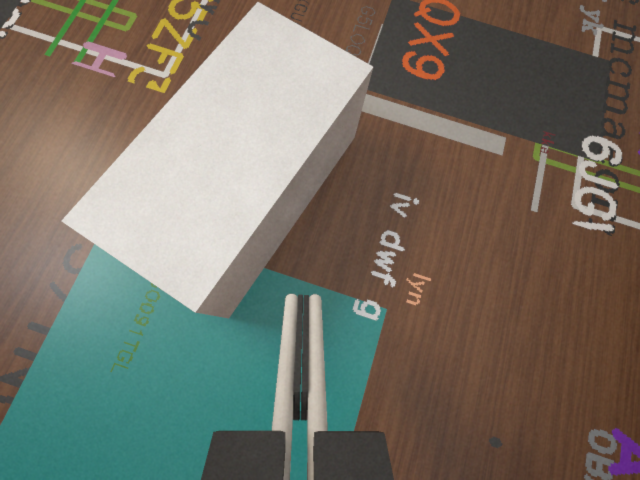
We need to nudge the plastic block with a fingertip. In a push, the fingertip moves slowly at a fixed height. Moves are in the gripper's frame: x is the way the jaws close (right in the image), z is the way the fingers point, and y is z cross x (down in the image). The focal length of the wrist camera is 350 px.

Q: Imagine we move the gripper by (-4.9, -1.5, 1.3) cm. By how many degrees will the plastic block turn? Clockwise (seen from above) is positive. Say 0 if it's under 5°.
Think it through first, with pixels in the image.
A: The push goes from (303, 307) to (170, 249).
In the image, it goes mostly left.
The center of mass is at (242, 169). Projected to the push's height, it's at (233, 144).
The push's line passes below the center of mass.
Pushing left, below the center of mass, turns it clockwise.
Answer: 20

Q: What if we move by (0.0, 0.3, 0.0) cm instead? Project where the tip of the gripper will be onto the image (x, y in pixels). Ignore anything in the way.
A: (303, 313)

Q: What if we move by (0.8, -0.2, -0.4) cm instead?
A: (326, 309)

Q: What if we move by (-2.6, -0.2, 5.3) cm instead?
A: (250, 235)

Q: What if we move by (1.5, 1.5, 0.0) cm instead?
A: (342, 340)

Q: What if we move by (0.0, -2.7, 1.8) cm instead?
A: (305, 216)

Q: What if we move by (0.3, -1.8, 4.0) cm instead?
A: (312, 216)

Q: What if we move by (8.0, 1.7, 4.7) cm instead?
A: (461, 280)
